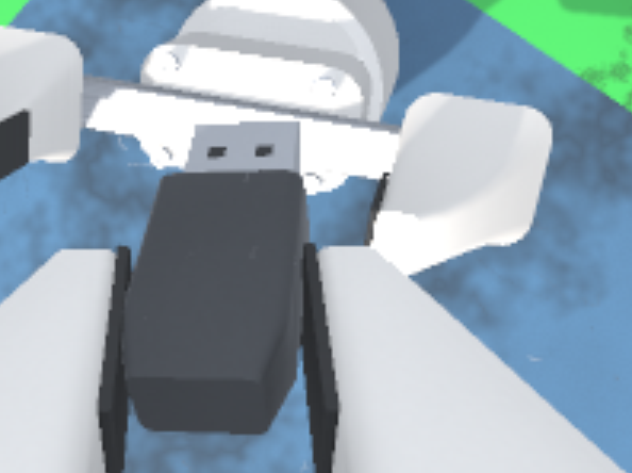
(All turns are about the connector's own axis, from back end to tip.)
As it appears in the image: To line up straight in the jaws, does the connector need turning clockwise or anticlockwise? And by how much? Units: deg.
clockwise, 8 deg

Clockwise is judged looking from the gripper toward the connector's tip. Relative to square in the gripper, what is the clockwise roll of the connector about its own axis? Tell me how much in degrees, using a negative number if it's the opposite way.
-8

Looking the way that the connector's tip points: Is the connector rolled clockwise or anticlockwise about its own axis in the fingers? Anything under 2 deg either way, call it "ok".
anticlockwise

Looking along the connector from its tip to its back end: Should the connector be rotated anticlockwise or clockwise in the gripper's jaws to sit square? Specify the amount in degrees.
anticlockwise, 8 deg
